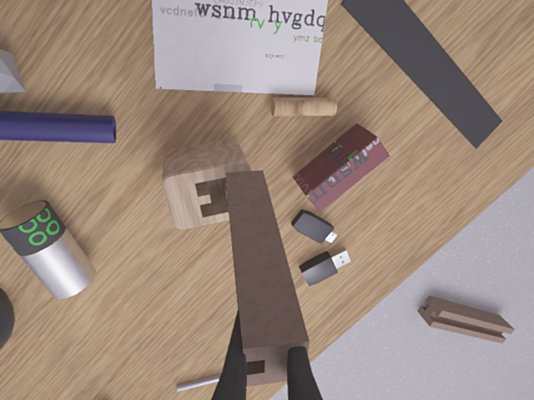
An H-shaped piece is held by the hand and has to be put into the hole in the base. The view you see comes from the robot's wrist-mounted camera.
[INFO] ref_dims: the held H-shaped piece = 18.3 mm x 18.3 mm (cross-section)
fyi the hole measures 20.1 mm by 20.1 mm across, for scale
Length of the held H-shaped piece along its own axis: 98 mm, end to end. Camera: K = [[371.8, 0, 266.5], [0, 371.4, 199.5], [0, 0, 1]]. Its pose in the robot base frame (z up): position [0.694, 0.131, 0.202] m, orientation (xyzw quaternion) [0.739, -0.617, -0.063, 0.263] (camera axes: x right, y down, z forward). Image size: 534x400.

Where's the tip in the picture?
[245, 187]
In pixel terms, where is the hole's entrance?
[218, 197]
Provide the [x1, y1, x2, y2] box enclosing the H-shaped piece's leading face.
[225, 170, 263, 203]
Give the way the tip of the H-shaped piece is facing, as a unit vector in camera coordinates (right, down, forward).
[-0.14, -0.55, 0.83]
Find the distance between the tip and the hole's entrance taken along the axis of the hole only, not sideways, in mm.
2 mm
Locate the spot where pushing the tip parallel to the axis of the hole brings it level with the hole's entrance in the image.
[244, 185]
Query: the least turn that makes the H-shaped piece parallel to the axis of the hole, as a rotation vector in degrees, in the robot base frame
[4, 6, 0]
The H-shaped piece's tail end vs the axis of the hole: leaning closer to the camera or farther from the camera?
farther
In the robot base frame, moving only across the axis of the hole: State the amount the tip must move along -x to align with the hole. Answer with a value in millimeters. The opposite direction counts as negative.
8
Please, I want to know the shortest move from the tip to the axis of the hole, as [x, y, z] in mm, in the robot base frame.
[-8.0, 11.9, 0.0]
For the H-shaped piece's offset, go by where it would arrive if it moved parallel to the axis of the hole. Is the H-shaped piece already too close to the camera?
Yes
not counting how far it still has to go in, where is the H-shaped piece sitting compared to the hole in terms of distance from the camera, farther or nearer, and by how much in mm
nearer, 2 mm
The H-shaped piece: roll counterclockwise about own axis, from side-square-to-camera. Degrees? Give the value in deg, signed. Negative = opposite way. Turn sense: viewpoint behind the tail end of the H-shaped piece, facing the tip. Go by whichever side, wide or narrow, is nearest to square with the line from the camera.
-7
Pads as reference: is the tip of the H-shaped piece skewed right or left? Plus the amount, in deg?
left, 8°
